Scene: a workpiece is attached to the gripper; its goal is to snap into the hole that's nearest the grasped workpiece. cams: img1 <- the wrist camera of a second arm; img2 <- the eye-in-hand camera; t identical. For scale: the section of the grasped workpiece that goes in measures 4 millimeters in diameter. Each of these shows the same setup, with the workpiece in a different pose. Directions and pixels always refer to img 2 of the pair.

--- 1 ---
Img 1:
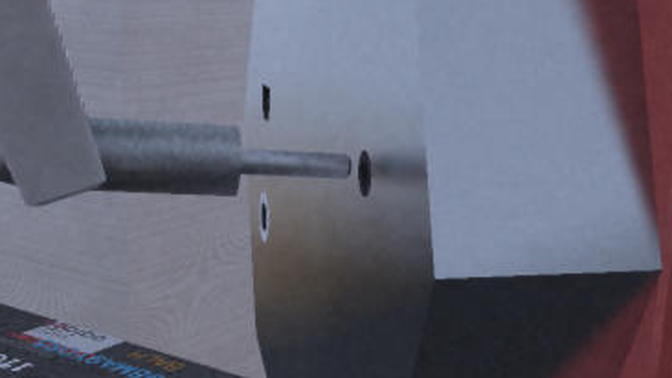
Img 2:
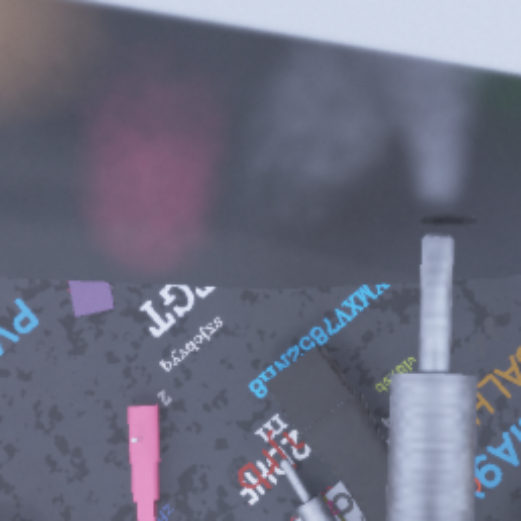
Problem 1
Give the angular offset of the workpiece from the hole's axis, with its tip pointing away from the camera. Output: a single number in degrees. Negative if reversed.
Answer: 3
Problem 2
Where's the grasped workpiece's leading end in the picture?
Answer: (437, 235)
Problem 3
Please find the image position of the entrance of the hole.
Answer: (449, 220)
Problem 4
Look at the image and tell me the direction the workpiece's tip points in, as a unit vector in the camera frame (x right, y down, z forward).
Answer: [0.03, -0.99, 0.12]

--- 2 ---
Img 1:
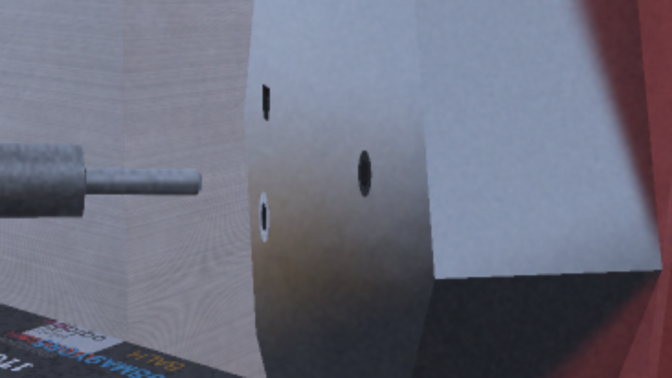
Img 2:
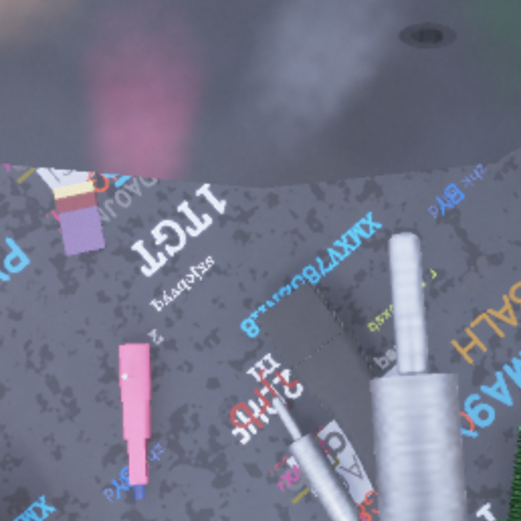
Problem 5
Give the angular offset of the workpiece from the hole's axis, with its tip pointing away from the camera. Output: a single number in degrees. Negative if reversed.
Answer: 2
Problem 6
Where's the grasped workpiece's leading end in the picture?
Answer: (403, 235)
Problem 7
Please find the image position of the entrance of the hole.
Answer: (427, 36)
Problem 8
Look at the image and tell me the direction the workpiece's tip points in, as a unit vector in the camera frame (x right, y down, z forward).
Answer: [-0.07, -0.99, 0.11]

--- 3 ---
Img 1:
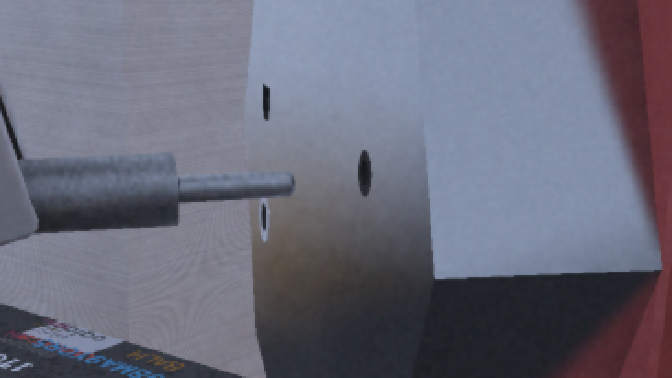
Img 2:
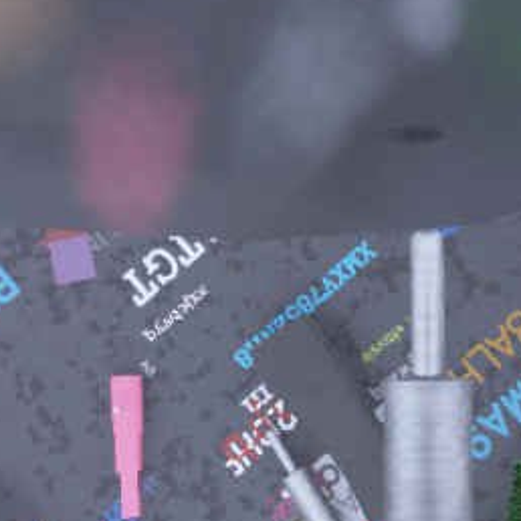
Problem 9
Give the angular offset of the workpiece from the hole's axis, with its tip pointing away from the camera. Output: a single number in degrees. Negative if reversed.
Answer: -2
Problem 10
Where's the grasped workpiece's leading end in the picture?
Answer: (427, 232)
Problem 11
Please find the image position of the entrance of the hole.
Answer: (414, 134)
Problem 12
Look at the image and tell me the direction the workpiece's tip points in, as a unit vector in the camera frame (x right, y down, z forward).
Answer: [0.00, -1.00, 0.02]

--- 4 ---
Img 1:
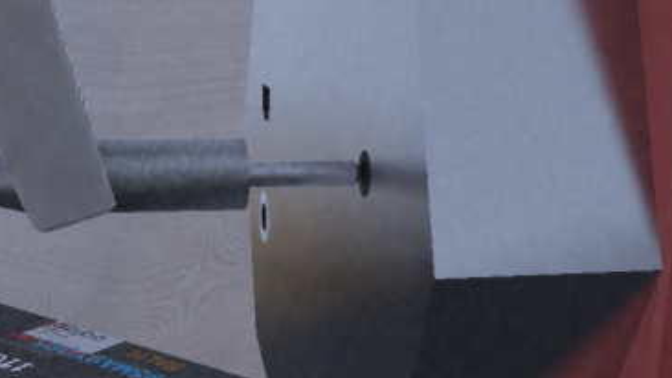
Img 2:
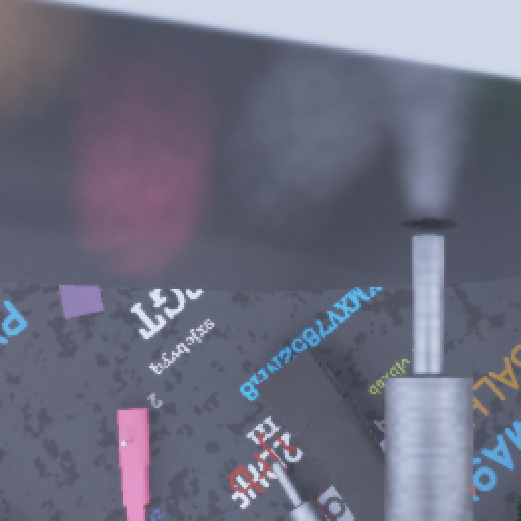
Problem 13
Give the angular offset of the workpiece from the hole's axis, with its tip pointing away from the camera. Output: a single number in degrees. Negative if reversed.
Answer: 0
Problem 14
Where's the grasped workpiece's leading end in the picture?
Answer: (428, 233)
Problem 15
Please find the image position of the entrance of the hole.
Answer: (429, 224)
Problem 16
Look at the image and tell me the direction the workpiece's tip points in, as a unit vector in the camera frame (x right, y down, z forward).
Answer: [0.00, -1.00, 0.07]

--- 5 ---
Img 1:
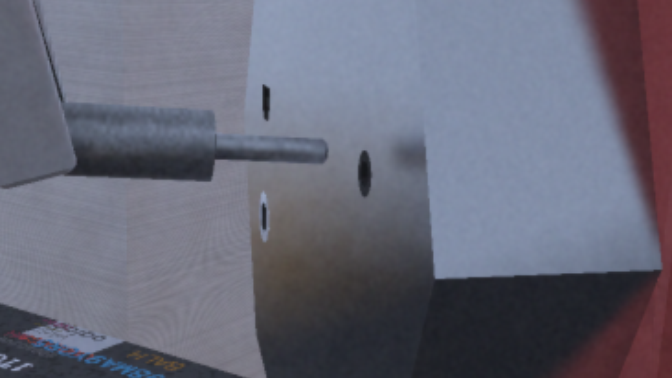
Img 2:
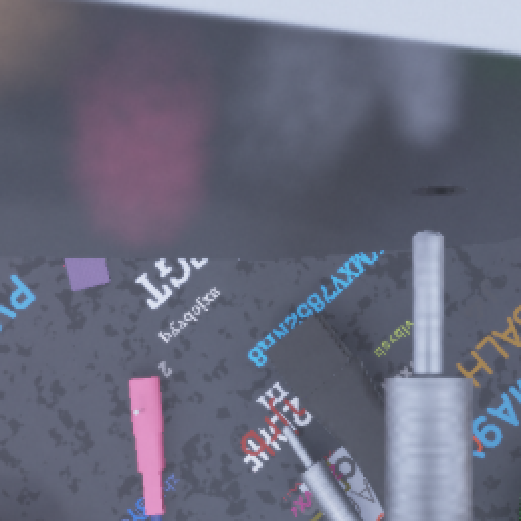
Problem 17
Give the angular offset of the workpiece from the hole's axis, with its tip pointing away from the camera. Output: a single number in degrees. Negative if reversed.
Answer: 3
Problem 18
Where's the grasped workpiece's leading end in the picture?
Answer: (428, 233)
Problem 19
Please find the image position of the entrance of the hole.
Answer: (439, 190)
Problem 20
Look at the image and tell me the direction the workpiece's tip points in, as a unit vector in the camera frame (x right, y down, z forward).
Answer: [0.00, -1.00, 0.07]

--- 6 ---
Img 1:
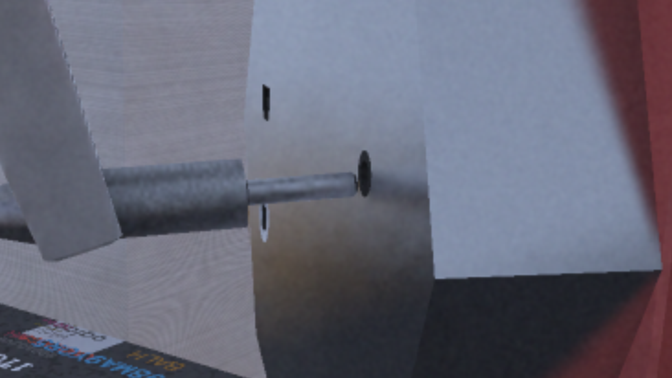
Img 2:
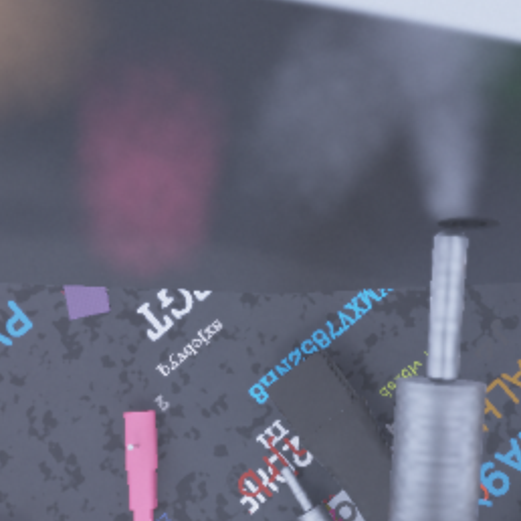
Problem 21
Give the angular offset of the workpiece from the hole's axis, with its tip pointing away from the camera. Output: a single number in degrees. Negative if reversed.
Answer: -4
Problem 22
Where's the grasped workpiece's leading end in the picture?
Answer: (451, 232)
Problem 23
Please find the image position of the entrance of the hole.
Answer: (468, 223)
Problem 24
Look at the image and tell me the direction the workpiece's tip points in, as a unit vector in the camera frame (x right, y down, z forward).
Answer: [0.06, -1.00, -0.01]
